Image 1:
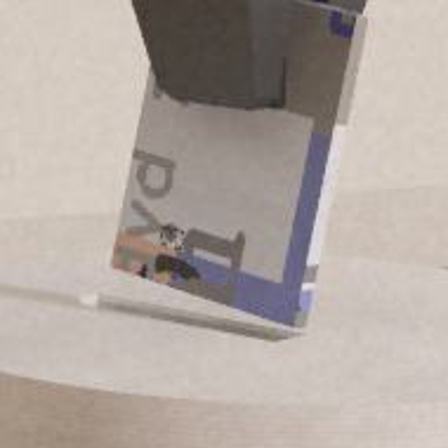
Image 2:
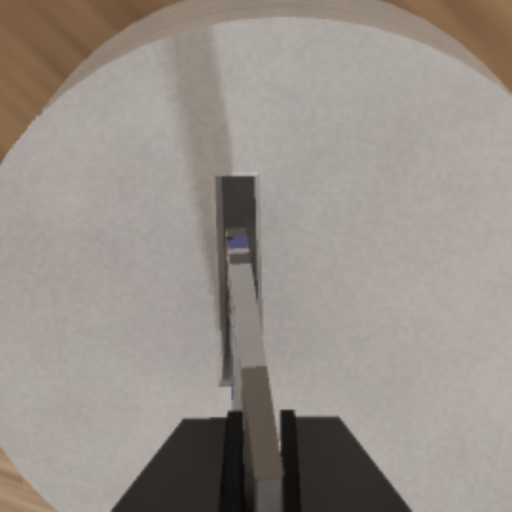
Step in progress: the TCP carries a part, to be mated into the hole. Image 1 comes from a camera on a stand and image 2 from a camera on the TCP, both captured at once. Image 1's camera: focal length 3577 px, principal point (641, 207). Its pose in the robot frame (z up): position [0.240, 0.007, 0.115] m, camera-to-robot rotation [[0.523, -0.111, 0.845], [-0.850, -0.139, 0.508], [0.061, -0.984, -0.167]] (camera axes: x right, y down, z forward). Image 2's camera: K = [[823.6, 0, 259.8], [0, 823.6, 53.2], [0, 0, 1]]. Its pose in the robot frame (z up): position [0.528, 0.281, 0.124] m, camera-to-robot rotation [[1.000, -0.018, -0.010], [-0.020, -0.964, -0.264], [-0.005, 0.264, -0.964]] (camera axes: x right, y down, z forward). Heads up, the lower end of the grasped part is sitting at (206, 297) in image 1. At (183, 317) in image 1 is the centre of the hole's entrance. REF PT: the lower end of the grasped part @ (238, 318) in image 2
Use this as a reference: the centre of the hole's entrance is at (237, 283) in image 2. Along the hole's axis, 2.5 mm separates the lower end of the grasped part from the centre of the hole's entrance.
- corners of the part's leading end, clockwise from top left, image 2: (225, 227), (245, 226), (249, 399), (231, 401)
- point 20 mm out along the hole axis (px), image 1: (191, 123)
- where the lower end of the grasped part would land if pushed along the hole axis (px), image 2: (238, 305)
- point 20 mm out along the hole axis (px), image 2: (231, 401)

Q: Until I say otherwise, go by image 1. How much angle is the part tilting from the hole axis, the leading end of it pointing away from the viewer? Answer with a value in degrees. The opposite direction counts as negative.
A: -1

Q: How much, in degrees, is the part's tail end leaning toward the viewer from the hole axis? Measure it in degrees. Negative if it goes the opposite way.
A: -1
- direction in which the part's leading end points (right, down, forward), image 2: [-0.10, -0.36, 0.93]

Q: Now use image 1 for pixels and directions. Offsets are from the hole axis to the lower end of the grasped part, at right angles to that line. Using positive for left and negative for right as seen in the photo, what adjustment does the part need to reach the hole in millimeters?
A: +2 mm

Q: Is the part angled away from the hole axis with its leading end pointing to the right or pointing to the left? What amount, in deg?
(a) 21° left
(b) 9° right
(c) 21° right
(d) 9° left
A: d

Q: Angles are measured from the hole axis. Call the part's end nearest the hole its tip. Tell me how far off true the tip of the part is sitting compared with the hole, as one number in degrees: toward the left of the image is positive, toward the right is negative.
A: 9°
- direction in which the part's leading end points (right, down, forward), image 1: [-0.21, 0.97, 0.13]

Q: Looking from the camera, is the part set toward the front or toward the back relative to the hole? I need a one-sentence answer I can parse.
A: It is set toward the front.
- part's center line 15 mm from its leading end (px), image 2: (250, 421)
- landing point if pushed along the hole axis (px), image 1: (205, 321)
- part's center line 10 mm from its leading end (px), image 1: (225, 202)

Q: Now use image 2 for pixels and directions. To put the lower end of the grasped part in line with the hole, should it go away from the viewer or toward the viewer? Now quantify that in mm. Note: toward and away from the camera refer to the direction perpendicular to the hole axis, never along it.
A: 3 mm toward
